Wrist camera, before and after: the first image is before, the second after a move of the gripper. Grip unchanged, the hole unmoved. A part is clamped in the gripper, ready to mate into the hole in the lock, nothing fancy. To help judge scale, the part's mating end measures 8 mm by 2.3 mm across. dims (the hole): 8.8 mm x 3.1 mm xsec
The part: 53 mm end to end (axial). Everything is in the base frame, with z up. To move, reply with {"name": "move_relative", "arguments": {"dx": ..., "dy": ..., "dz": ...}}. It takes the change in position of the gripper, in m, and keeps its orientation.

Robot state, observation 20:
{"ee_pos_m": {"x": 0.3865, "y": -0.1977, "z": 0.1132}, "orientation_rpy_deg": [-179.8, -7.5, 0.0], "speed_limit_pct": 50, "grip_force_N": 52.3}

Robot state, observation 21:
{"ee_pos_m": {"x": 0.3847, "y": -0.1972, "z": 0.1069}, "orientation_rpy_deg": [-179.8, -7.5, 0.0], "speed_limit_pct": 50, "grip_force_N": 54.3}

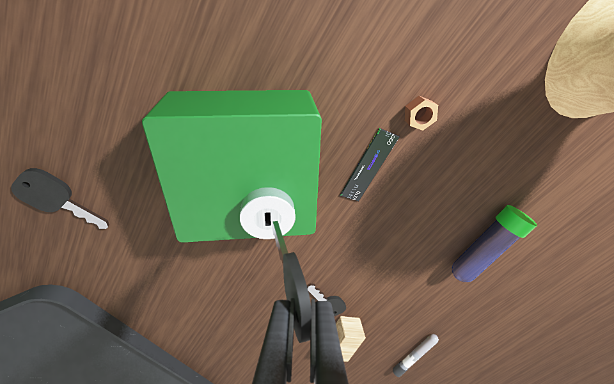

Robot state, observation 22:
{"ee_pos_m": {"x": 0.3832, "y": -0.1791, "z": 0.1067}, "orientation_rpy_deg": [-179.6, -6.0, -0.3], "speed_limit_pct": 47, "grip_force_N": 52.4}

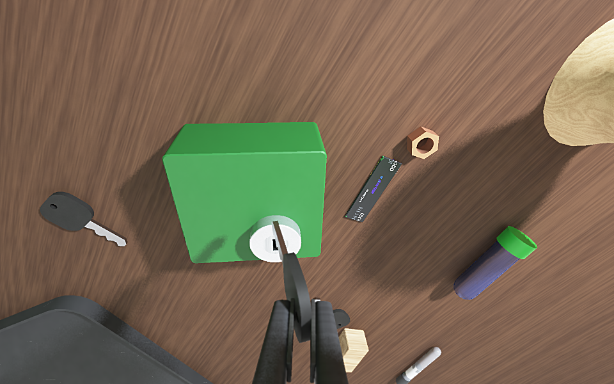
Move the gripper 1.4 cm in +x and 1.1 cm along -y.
{"name": "move_relative", "arguments": {"dx": 0.0140, "dy": -0.0110, "dz": 0.0000}}
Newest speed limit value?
47%
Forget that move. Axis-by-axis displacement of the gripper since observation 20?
{"x": -0.0033, "y": 0.0186, "z": -0.0065}
